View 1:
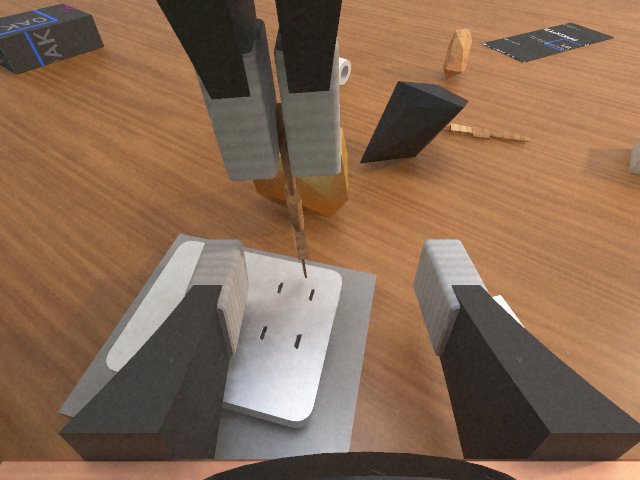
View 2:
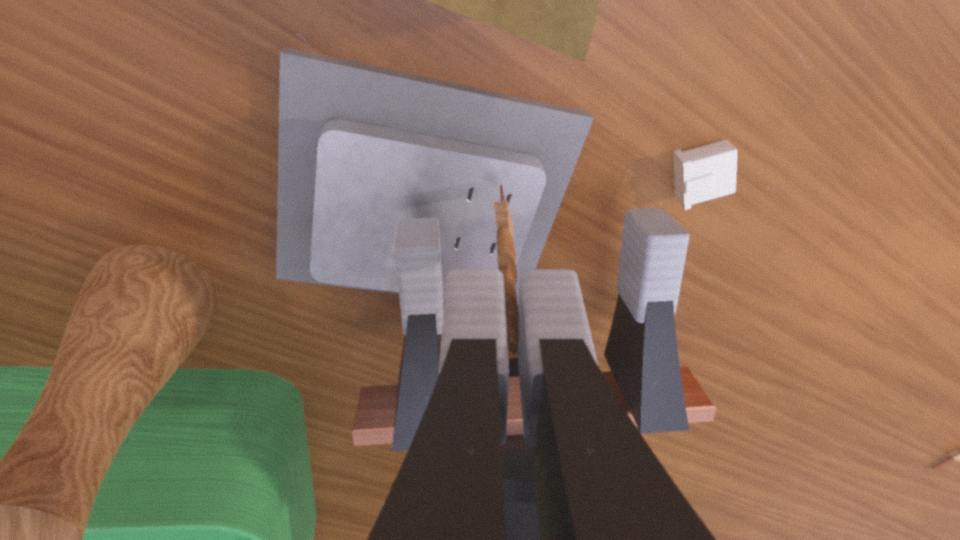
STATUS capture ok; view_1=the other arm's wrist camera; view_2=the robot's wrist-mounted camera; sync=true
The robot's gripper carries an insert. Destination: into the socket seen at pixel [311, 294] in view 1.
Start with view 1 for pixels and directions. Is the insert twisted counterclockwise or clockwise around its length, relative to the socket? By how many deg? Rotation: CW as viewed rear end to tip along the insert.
27 degrees counterclockwise

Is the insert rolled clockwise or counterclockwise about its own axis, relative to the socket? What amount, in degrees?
27 degrees counterclockwise

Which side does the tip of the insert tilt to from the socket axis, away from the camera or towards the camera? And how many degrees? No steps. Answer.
1 degree towards

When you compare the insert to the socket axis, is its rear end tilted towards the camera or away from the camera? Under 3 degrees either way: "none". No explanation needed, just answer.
none

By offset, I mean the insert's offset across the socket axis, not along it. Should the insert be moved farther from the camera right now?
No

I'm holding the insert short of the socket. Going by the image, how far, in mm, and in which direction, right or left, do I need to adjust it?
2.2 mm, right

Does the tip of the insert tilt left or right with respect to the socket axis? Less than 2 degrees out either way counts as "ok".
Right

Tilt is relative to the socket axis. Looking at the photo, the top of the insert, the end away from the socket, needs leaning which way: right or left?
right
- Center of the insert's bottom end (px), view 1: (305, 274)
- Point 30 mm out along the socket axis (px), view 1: (313, 232)
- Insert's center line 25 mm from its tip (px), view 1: (296, 220)
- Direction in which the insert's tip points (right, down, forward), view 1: [0.08, 0.67, 0.73]
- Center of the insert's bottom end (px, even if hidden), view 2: (502, 189)
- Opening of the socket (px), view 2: (507, 200)
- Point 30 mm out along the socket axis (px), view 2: (525, 267)
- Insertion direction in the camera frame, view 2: [-0.10, -0.62, 0.78]
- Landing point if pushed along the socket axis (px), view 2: (500, 183)
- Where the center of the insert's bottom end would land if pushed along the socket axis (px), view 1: (305, 280)

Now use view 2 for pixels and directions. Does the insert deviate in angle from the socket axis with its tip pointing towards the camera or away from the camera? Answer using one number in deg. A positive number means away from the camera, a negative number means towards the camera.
+3

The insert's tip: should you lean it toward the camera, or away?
toward

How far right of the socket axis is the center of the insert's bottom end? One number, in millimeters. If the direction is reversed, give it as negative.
-0.7

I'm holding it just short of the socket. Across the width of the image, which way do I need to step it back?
To the right.
